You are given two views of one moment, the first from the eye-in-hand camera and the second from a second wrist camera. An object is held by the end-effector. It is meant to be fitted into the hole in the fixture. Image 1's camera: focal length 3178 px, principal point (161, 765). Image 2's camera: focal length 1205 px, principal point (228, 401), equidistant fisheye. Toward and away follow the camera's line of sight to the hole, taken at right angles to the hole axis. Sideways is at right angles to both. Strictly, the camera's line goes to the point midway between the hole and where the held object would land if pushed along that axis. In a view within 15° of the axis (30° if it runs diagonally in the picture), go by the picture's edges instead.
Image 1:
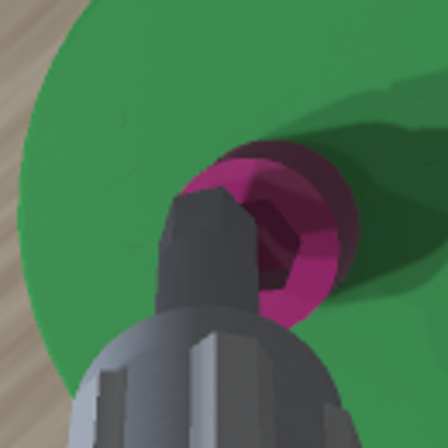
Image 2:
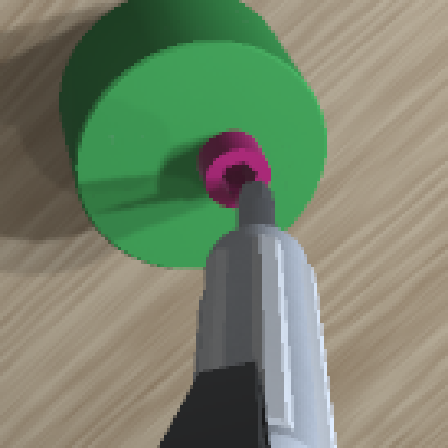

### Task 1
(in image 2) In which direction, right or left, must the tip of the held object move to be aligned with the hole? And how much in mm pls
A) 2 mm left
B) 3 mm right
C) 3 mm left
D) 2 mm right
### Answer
A
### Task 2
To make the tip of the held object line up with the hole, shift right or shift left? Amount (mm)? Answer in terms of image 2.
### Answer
Left, 2 mm
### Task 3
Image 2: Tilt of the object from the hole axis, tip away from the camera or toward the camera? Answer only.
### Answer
Away
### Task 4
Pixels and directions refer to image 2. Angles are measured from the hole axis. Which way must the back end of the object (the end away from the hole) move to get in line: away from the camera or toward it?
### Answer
Away from the camera
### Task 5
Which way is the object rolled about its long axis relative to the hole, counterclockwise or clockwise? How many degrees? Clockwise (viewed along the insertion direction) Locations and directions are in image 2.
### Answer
Counterclockwise, 2°
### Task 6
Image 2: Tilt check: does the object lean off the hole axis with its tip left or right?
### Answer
Right
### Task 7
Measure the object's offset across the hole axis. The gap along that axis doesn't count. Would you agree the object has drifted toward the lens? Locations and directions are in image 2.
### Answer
No
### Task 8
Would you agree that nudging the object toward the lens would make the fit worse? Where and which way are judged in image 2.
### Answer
No
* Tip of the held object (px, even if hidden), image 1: (207, 228)
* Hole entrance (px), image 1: (251, 247)
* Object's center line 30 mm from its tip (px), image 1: (207, 382)
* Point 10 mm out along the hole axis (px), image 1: (223, 272)
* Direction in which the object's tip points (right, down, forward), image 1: [0.01, -0.51, 0.86]
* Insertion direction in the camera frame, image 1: [0.24, -0.34, 0.91]
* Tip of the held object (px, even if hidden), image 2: (255, 196)
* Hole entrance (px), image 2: (238, 179)
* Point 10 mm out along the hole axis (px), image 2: (249, 202)
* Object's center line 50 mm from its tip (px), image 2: (257, 300)
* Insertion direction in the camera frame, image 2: [-0.22, -0.63, 0.75]
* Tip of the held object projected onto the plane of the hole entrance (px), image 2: (250, 186)
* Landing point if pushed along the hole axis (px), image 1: (219, 218)
